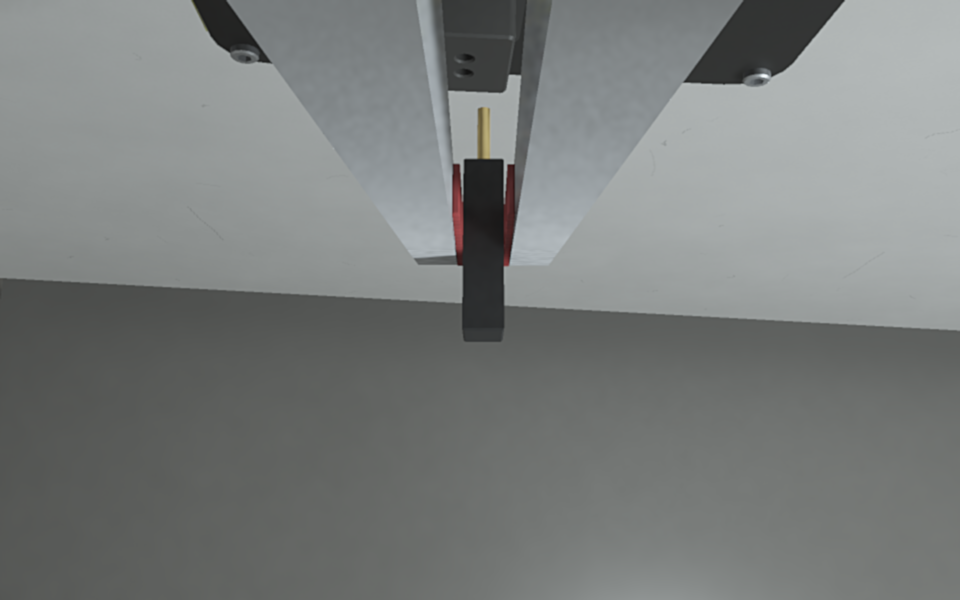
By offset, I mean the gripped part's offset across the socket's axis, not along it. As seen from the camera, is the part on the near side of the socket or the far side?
far
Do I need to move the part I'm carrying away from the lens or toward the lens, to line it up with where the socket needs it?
I need to move it toward the lens.
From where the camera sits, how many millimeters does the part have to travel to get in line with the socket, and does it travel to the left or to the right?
3.3 mm, to the left
